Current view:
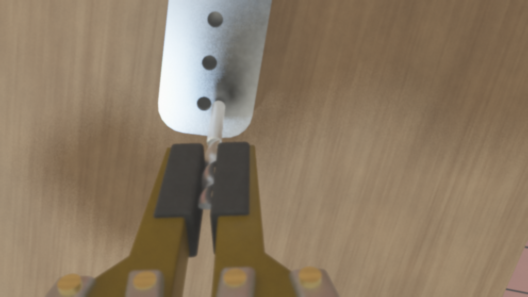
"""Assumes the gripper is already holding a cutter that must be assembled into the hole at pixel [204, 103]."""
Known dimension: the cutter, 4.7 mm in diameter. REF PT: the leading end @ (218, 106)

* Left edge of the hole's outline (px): (196, 103)
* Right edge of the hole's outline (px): (211, 104)
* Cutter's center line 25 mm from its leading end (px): (214, 141)
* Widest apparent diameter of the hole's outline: 15 px
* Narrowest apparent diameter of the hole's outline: 14 px
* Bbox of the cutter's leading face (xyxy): [213, 101, 223, 110]
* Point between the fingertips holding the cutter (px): (212, 163)
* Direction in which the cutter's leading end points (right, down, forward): [-0.02, -0.52, 0.85]
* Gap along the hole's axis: 2.2 mm
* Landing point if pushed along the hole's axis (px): (218, 104)
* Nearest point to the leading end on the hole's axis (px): (203, 105)
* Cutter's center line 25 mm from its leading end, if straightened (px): (218, 128)

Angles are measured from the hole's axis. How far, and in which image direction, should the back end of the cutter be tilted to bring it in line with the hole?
2.2° to the right

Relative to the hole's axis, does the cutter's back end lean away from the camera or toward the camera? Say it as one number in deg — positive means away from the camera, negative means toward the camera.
10.5

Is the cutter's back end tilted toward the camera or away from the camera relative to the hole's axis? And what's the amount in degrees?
10.5° away
